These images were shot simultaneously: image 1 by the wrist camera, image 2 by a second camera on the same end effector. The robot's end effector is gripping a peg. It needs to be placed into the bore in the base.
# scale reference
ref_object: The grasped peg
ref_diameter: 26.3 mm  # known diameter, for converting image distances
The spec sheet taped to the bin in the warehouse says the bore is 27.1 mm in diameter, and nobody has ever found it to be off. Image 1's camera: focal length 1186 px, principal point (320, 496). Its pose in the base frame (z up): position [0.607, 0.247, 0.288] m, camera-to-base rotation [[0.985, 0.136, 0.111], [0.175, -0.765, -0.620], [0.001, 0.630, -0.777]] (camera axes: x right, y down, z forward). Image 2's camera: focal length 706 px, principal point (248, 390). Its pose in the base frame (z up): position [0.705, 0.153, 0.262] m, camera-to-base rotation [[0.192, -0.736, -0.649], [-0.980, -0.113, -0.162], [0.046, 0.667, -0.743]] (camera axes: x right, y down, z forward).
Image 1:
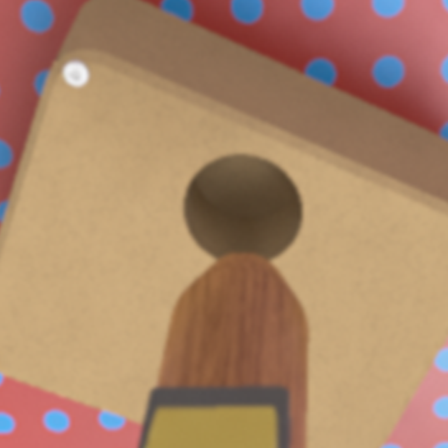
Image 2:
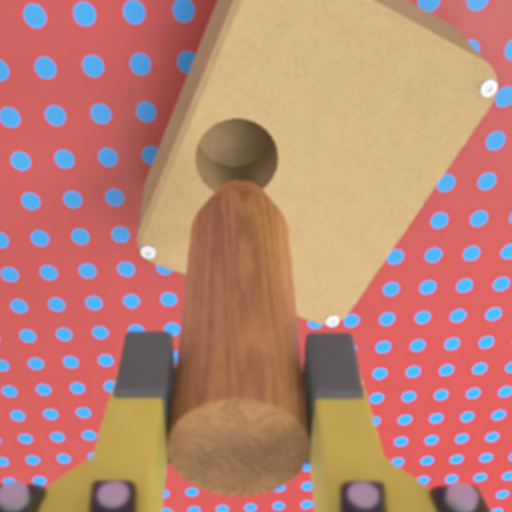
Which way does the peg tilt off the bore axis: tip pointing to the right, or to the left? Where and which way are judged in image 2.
right

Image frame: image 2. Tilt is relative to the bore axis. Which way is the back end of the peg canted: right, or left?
It's canted left.

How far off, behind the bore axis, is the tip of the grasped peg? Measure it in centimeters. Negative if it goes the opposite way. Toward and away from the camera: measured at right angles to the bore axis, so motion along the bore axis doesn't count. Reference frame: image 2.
-0.2

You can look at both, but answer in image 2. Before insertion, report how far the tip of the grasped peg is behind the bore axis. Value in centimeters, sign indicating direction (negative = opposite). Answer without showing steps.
-0.2

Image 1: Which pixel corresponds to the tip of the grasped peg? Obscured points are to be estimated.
(243, 292)

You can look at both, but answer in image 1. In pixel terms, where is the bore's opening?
(243, 211)

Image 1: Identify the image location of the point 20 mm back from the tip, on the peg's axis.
(238, 342)

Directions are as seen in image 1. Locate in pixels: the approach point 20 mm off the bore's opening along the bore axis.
(238, 253)

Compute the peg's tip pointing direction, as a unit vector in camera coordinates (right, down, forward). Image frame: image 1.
[0.00, -0.60, 0.80]

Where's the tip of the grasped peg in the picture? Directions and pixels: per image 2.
(239, 208)

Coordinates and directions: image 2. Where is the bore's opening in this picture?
(236, 159)

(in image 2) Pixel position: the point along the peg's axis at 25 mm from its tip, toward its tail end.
(239, 255)

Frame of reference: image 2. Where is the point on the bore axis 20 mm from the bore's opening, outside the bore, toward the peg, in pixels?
(239, 187)

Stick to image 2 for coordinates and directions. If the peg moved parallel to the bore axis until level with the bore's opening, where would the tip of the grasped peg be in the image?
(235, 153)

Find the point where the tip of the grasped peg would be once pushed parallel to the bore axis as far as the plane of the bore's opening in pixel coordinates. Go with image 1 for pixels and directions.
(252, 209)

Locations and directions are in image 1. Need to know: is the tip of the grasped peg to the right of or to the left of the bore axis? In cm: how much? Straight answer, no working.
0.2 cm right

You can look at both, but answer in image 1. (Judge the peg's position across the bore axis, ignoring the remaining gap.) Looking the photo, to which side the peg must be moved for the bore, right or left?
Left
